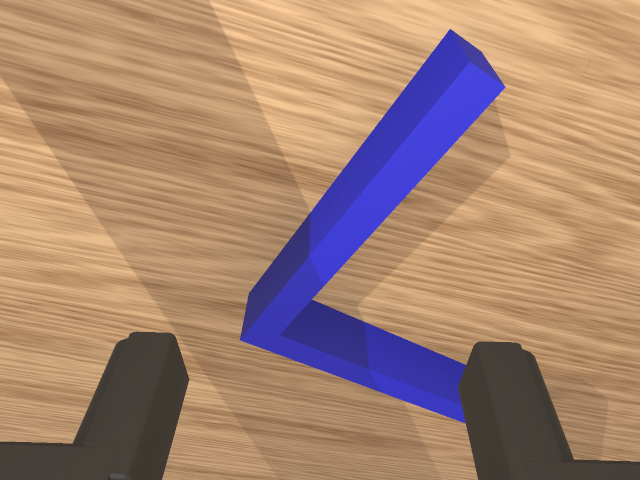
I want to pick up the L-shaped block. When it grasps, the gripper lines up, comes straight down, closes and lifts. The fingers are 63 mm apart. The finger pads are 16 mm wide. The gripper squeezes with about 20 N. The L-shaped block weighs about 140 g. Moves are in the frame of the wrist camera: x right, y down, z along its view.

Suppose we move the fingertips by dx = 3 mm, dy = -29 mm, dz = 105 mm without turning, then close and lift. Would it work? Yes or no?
Yes
